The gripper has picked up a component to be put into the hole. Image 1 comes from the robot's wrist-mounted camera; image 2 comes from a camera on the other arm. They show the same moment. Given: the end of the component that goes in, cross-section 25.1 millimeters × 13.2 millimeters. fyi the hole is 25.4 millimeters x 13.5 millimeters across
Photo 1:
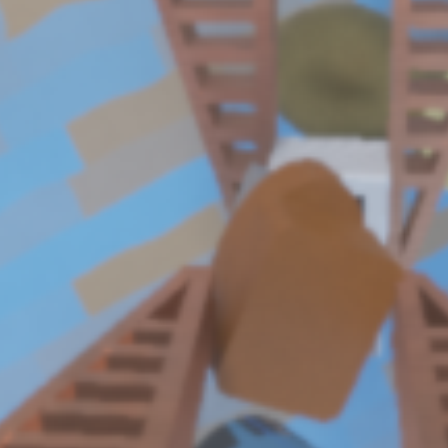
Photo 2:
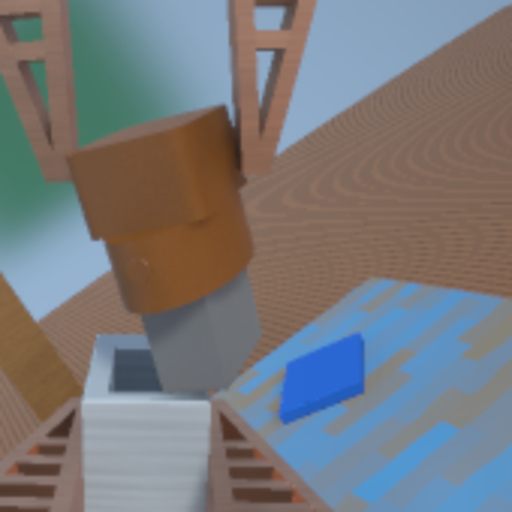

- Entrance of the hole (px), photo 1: (329, 253)
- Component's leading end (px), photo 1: (257, 228)
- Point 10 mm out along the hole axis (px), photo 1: (327, 272)
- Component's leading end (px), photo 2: (216, 364)
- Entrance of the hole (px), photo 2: (144, 369)
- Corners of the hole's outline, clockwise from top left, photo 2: (114, 348), (175, 349), (177, 393), (107, 392)
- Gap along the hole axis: 4 mm
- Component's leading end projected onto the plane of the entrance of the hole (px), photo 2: (215, 381)
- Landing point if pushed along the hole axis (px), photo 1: (258, 221)
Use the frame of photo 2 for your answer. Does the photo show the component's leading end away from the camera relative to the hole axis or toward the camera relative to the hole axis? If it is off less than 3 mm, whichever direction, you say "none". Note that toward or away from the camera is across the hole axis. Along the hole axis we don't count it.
Toward
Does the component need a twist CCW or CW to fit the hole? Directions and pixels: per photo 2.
It needs a 22° twist CCW.
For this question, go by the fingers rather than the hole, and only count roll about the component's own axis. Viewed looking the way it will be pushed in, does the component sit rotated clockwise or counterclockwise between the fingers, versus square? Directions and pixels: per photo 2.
clockwise
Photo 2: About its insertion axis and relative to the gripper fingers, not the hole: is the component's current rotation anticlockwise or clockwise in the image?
clockwise
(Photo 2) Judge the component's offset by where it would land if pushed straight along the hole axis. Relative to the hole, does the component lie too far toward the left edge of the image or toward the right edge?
It lies too far toward the right edge.
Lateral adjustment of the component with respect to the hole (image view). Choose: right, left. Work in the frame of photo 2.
Left
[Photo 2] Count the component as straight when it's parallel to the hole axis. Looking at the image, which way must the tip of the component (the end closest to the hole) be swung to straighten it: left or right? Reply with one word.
left
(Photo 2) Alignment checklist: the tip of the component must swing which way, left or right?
left
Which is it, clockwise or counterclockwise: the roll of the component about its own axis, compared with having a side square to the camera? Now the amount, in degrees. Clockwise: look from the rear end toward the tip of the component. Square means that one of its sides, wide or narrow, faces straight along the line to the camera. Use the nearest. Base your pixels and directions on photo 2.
Clockwise, 24 degrees
